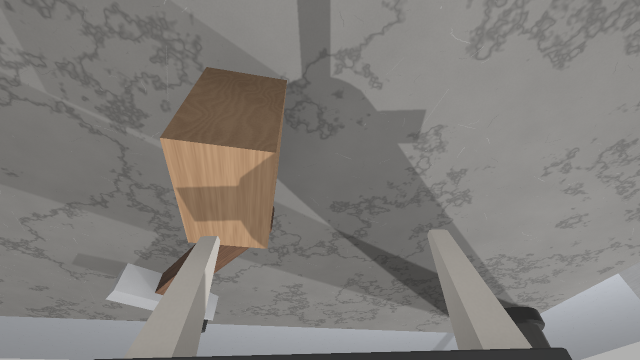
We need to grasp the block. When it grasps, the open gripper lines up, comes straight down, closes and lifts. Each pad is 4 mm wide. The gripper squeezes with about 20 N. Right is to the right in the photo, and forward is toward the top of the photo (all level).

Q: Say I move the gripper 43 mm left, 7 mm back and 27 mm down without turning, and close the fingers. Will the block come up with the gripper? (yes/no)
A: yes

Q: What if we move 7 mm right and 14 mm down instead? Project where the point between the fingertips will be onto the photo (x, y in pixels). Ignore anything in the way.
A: [339, 207]

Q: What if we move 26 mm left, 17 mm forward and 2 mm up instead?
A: [250, 212]
